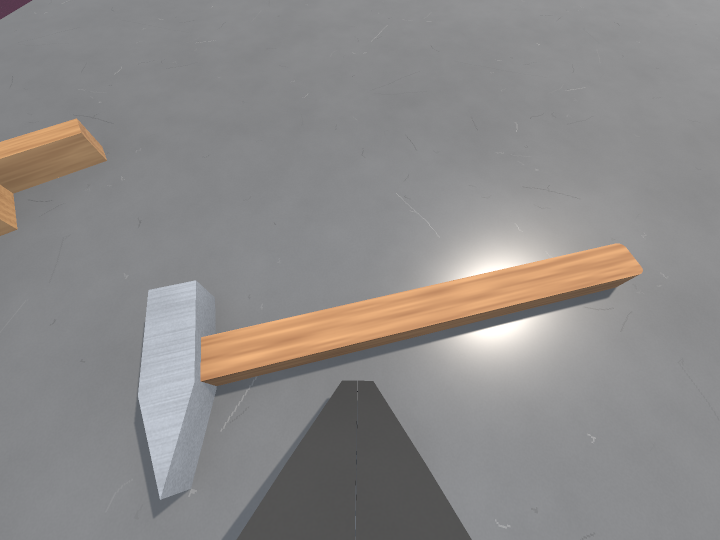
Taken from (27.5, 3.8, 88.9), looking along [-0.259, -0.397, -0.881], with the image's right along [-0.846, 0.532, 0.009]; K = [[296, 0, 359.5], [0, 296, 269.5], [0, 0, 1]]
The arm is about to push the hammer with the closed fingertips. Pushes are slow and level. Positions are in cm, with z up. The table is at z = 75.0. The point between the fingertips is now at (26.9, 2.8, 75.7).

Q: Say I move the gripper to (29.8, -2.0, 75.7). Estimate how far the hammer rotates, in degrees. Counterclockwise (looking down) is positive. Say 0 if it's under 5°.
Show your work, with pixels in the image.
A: The push goes from (357, 395) to (247, 336).
In the image, it goes mostly left.
The center of mass is at (222, 352).
The push's line passes above the center of mass.
Pushing left, above the center of mass, turns it counterclockwise.
Answer: 28

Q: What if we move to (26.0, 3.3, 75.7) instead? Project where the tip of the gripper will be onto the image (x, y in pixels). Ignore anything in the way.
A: (380, 395)
